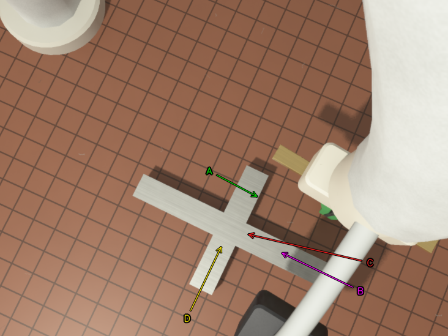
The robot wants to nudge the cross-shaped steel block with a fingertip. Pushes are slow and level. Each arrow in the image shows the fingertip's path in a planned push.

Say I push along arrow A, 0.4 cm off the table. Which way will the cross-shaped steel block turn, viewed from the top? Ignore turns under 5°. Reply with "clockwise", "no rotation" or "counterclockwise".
clockwise
